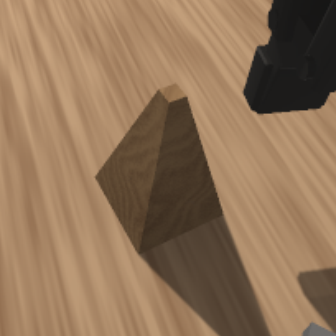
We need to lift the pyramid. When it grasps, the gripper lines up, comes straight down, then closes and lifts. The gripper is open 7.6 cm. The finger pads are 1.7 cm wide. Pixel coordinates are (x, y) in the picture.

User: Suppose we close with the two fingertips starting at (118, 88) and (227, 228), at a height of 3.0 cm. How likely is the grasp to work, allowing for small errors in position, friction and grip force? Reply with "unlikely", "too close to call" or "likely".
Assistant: likely
